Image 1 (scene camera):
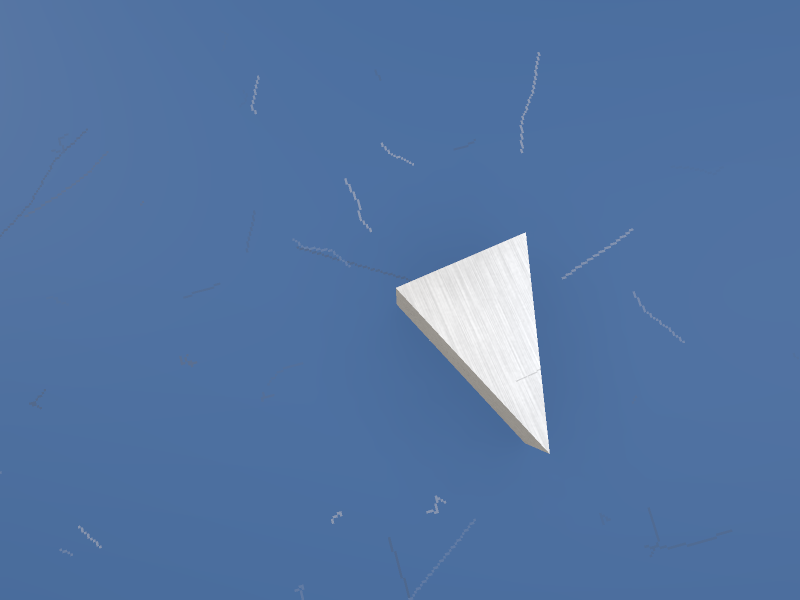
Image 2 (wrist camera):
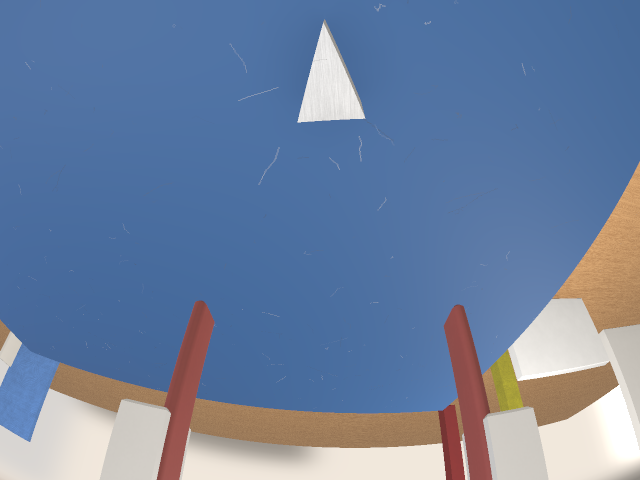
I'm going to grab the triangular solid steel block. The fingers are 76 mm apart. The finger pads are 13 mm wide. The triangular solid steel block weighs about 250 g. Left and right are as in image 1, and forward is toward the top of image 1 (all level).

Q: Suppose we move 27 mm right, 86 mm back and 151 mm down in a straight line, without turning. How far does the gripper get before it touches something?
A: About 168 mm
